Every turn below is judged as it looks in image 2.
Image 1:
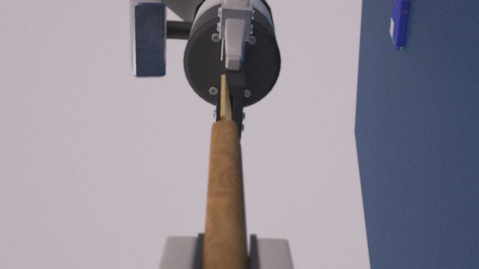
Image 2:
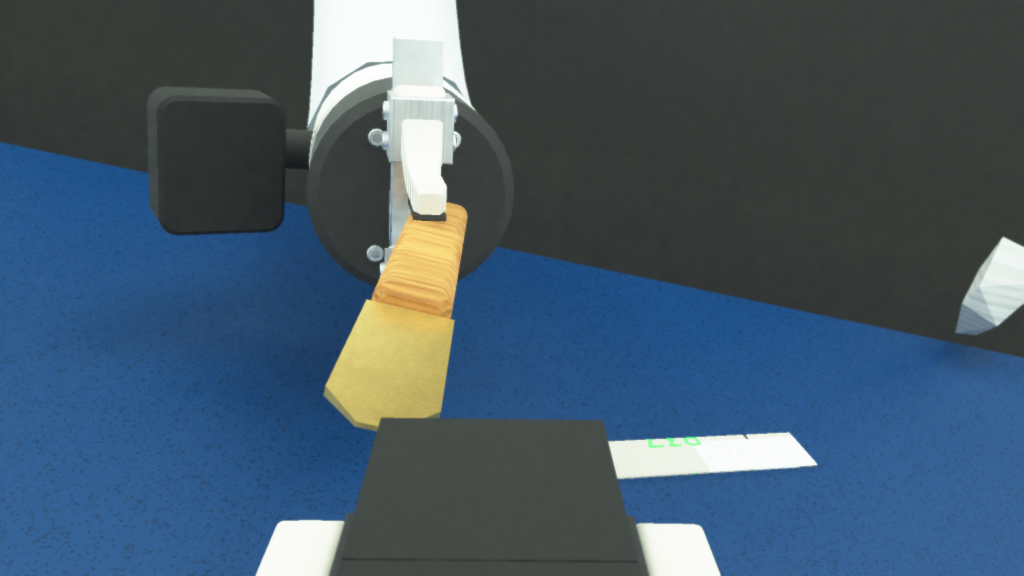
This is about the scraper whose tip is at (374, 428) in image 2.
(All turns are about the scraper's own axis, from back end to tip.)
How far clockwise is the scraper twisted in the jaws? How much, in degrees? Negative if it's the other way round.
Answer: 11
